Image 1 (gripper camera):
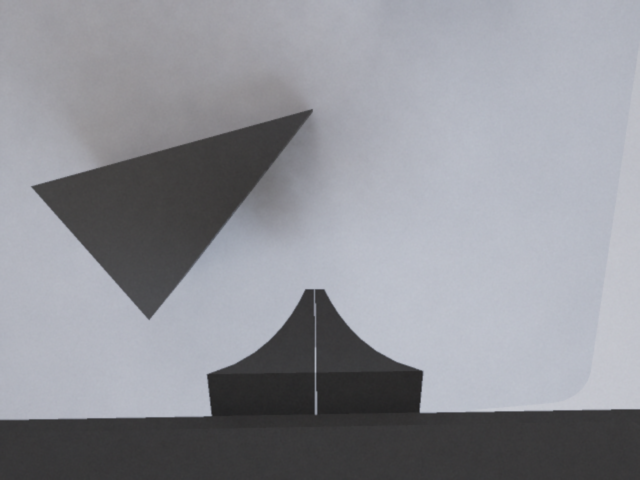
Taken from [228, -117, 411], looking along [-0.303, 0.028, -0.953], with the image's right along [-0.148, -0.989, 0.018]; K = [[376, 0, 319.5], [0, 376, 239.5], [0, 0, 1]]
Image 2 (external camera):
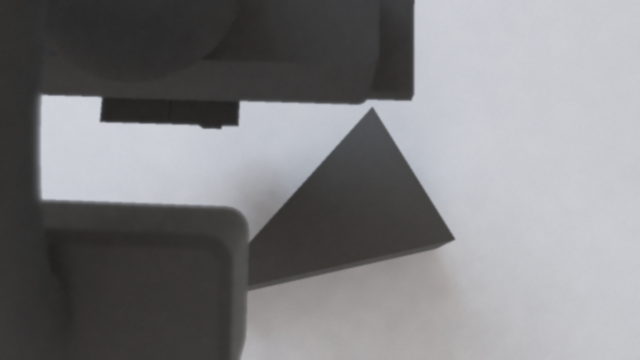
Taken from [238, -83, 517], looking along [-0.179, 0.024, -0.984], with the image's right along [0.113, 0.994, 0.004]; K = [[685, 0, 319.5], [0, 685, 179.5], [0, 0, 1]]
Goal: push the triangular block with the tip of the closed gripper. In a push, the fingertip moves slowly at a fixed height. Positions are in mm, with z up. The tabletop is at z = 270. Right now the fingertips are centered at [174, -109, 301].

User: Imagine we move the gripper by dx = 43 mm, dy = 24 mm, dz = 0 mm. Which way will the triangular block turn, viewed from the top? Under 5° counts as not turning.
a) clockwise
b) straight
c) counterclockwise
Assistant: c
